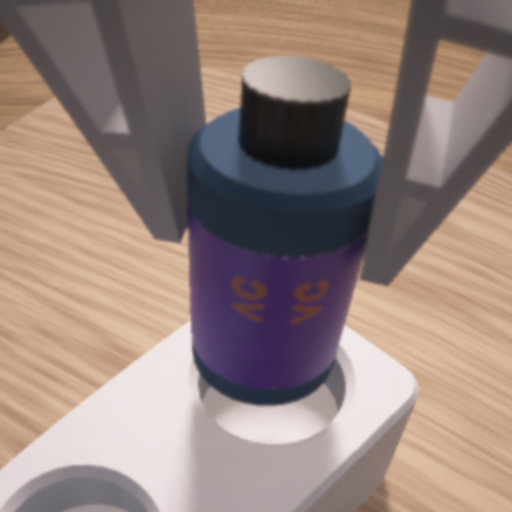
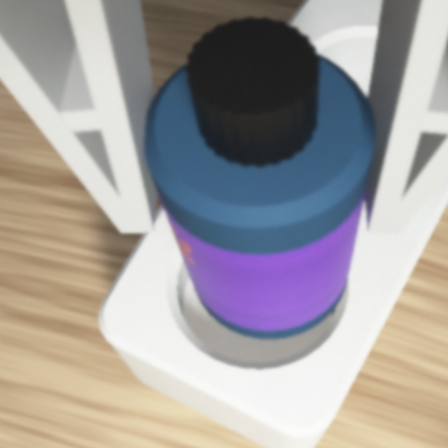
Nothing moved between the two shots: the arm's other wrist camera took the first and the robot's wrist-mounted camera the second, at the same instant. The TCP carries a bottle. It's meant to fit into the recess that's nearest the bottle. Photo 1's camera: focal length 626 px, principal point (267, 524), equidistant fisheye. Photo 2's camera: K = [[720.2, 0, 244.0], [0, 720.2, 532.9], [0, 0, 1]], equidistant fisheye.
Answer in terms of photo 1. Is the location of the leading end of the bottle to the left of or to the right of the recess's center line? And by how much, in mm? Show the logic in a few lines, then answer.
Lower end at (263, 352), recess at (272, 375)
Gap along the axis ≈ 7.3 mm
Pushed straight in, it lands at (261, 373)
Its miss has a component of 10.8 px to the left
Scale that way ≈ 4.43 px/mm
Offset = 10.8 / 4.43 = 2.4 mm
Answer: Left, 2.4 mm
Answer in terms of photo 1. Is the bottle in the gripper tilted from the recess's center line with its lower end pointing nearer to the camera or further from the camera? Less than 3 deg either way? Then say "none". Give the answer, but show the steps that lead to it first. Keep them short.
If it were straight, the bottle would be seen about 40° from end-on
It's seen about 39° from end-on
Its tail end leans 40 - 39 = 1° nearer to the camera, so its lower end points further from the camera
Answer: none
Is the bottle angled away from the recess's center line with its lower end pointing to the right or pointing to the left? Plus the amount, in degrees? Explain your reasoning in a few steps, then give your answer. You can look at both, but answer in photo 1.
Lower end at (263, 352)
50 mm back along its center line: (286, 161)
If it were straight, that would be at (274, 155)
The difference has a component of 12.2 px to the right
At about 6.41 px/mm, that's 12.2 / 6.41 = 1.9 mm
Its tail end leans asin(1.9 / 50) = 2° that way, so its lower end points to the left
Answer: Left, 2 deg
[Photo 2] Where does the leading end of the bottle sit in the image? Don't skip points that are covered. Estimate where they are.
(270, 269)
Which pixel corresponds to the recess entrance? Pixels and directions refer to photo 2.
(257, 281)
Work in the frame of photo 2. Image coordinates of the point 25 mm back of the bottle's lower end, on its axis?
(265, 213)
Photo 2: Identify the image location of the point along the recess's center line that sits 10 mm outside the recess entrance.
(257, 264)
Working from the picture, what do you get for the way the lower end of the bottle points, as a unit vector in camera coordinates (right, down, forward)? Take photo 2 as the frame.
[0.06, 0.02, 1.00]
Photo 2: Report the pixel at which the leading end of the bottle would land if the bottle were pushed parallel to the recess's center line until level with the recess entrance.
(269, 281)
